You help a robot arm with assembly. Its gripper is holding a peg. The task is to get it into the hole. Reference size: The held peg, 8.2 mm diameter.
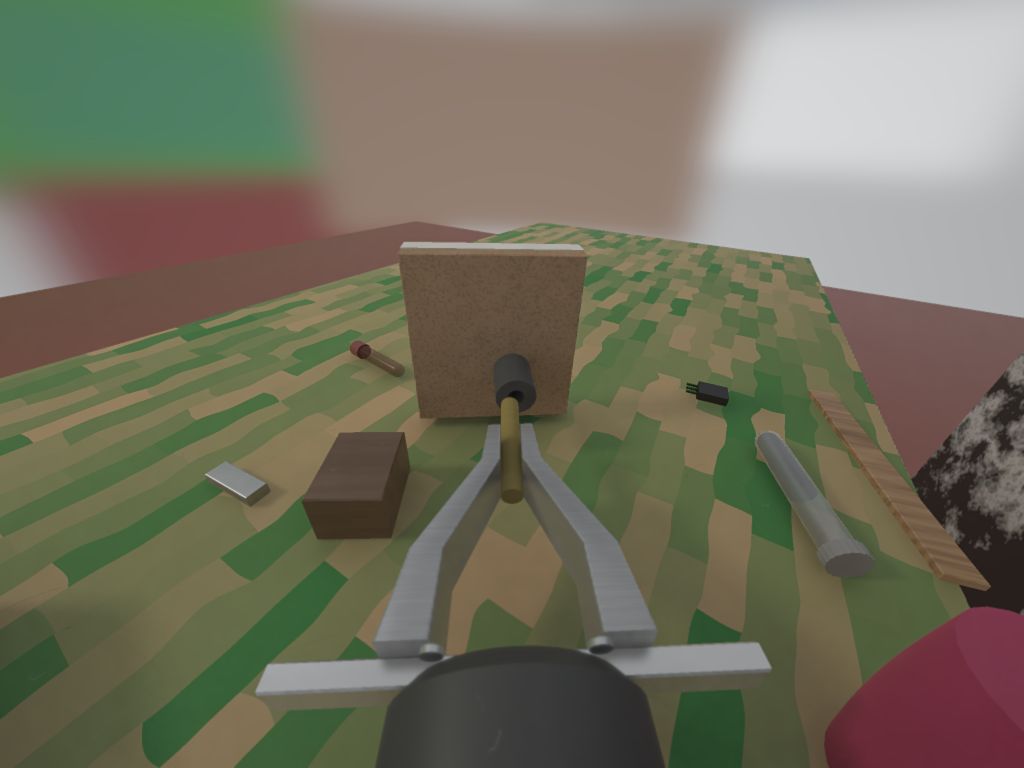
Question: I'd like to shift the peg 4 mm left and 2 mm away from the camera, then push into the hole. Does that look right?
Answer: Not yet. That move goes the wrong way. Swing the peg's tail end 3 degrees right, pivoting on its tip. Move the peg 4 mm right and 2 mm away from the camera. Then guide it straight in.
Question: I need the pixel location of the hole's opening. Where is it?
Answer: x=516, y=397
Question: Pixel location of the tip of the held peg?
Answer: x=509, y=404
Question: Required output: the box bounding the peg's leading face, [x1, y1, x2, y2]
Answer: [501, 397, 518, 410]
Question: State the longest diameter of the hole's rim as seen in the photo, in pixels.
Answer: 17
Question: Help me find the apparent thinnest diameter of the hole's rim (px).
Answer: 13
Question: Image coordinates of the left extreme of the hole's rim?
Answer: x=507, y=398
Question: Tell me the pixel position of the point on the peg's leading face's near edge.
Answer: x=508, y=397
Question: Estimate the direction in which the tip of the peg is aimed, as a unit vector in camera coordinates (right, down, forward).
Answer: [-0.03, -0.53, 0.84]
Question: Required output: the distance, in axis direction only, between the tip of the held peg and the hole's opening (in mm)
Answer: 8
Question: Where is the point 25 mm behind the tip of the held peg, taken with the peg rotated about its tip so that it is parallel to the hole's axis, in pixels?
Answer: x=514, y=439
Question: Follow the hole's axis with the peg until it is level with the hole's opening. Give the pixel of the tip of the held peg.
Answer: x=508, y=395
